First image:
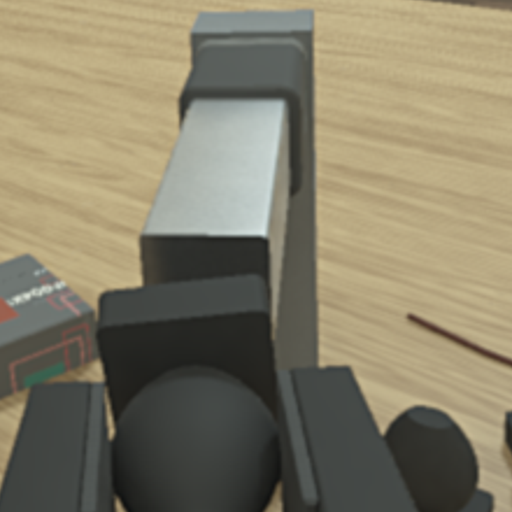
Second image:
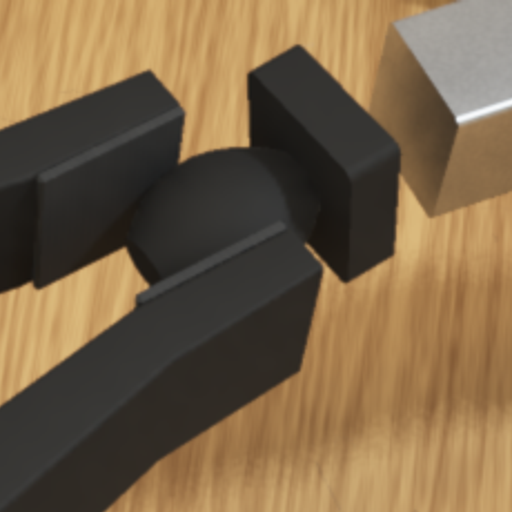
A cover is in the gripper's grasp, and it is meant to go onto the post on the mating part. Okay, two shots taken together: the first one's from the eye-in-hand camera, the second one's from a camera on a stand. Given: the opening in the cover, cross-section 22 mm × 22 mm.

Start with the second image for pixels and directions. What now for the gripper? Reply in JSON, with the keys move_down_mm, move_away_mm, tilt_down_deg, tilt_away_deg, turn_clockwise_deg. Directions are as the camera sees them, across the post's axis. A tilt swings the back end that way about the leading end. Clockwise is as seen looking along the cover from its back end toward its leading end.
{"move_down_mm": -1.1, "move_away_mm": -4.7, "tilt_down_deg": -12, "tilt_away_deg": 0, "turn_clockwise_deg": 3}

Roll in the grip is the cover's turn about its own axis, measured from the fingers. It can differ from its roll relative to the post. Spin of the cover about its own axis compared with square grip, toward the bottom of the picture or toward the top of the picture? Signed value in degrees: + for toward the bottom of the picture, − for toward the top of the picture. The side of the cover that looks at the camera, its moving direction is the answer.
-3
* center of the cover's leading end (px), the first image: [189, 346]
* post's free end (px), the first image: [206, 292]
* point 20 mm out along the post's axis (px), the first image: [189, 368]
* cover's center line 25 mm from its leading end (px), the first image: [196, 476]
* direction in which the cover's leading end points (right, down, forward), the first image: [0.00, -0.45, 0.89]
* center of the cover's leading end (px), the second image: [347, 151]
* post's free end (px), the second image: [410, 121]
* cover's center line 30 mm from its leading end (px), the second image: [170, 254]
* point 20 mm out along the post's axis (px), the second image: [282, 163]
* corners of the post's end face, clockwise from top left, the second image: [389, 18], [459, 123], [431, 222], [365, 120]
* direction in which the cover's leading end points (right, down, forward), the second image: [0.85, -0.51, 0.13]
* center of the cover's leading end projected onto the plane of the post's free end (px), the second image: [399, 134]
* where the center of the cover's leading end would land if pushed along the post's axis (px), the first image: [196, 316]
